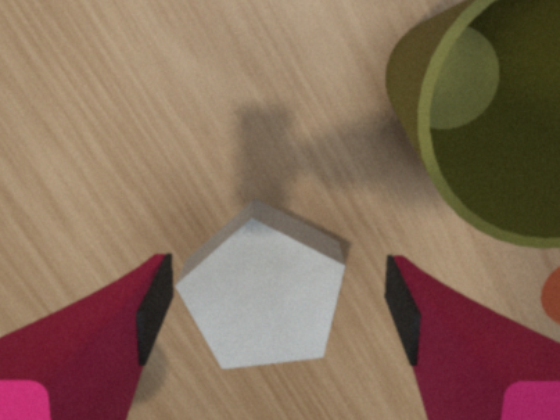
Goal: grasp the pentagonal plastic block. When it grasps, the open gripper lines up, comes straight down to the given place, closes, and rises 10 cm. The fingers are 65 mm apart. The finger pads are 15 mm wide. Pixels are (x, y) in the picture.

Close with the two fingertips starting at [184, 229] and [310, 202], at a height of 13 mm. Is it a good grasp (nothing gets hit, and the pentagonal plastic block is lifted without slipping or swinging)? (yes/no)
no
